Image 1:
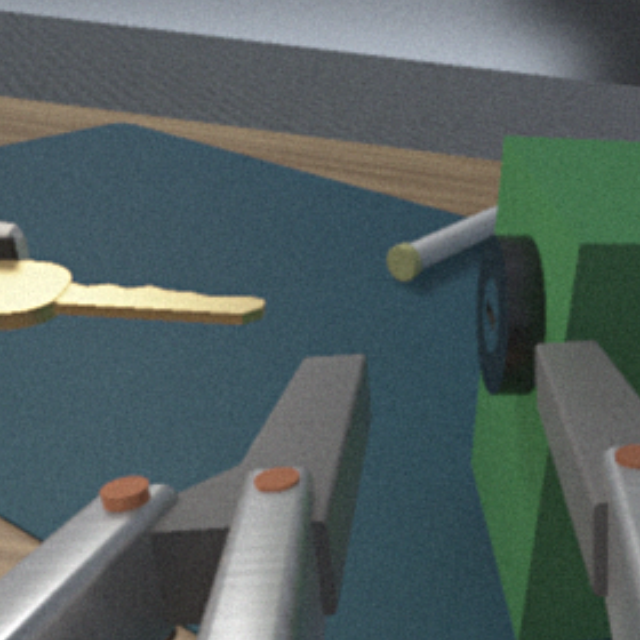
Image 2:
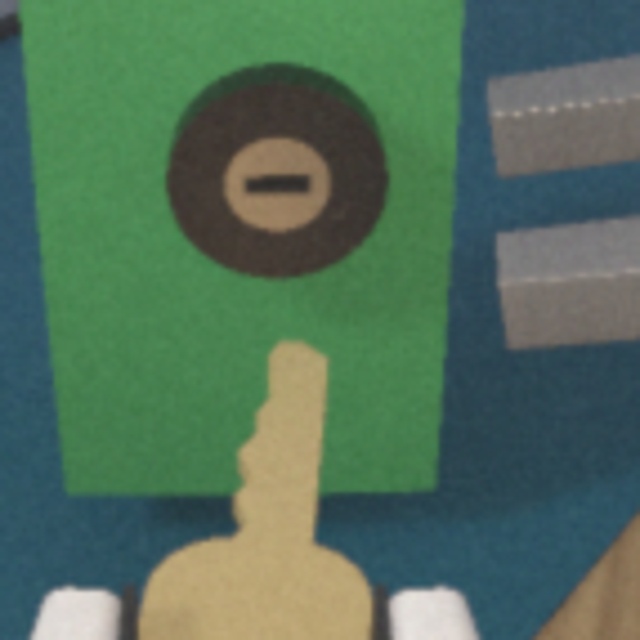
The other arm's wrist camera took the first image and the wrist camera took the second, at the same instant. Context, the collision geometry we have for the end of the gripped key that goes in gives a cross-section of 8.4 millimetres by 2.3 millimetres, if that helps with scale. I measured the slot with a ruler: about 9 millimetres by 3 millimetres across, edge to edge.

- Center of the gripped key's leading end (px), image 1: (263, 309)
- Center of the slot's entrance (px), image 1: (490, 315)
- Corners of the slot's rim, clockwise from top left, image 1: (487, 297), (495, 318), (494, 333), (486, 311)
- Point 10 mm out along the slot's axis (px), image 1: (438, 314)
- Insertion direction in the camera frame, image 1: [0.98, 0.00, 0.19]
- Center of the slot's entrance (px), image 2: (277, 184)
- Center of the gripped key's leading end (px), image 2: (291, 351)
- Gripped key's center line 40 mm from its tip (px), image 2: (259, 597)
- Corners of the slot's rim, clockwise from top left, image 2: (244, 175), (310, 174), (310, 194), (244, 194)
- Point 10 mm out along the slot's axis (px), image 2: (278, 221)
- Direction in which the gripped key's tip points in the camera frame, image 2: [0.09, -0.34, 0.94]
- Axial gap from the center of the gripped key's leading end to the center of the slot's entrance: 4.2 cm
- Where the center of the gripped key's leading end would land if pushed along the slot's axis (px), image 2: (284, 175)
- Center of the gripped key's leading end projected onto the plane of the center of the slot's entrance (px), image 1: (492, 310)

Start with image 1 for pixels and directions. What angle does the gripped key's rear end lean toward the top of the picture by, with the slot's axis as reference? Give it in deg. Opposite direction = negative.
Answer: 3

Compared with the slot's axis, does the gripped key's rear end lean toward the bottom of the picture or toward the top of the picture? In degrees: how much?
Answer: Up, 3°

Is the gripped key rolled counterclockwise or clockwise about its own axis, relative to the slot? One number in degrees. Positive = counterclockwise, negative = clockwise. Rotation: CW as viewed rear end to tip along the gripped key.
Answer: -1

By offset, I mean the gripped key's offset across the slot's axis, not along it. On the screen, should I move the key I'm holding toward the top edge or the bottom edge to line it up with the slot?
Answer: bottom

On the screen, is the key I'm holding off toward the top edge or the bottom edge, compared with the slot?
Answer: top

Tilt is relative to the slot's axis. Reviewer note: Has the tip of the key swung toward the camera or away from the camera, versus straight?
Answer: The tip has swung 4° toward the camera.

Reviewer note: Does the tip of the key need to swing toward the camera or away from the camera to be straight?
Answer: The tip needs to swing 4° away from the camera.

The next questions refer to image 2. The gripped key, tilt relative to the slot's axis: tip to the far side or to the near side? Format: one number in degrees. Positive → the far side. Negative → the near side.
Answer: 1
